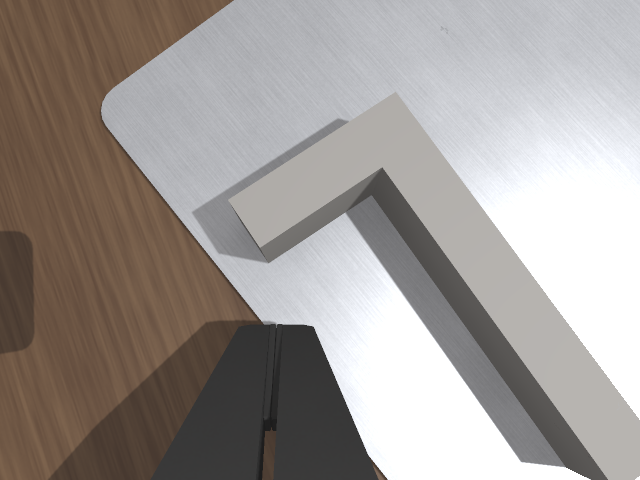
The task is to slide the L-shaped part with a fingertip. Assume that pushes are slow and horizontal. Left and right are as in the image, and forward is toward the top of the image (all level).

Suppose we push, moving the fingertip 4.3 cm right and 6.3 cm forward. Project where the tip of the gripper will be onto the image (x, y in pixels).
(426, 110)

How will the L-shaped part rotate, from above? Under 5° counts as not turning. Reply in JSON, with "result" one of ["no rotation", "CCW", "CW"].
{"result": "CW"}

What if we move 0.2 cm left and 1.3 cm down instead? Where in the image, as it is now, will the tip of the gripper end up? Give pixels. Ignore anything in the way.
(272, 331)
